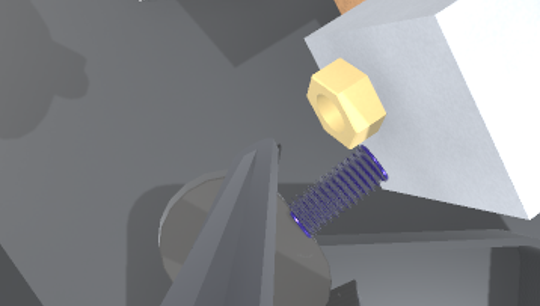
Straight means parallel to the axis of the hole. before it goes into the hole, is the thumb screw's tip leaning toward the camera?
yes
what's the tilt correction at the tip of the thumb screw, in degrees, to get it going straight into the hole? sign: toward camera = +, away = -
-16°
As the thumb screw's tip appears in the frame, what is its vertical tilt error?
Tip tilted up
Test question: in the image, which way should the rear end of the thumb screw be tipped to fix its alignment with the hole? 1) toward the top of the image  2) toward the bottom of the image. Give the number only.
1
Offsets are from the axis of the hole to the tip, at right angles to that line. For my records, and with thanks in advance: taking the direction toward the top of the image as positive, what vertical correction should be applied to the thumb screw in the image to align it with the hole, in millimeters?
+14.4 mm
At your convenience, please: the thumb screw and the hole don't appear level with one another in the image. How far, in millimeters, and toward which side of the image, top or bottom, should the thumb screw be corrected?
Toward the top, 14.4 mm
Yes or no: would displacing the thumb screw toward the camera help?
No
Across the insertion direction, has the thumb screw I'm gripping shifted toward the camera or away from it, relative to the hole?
It has shifted toward the camera.
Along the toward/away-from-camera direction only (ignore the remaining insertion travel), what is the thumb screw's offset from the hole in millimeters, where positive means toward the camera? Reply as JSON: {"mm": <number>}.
{"mm": 10.2}
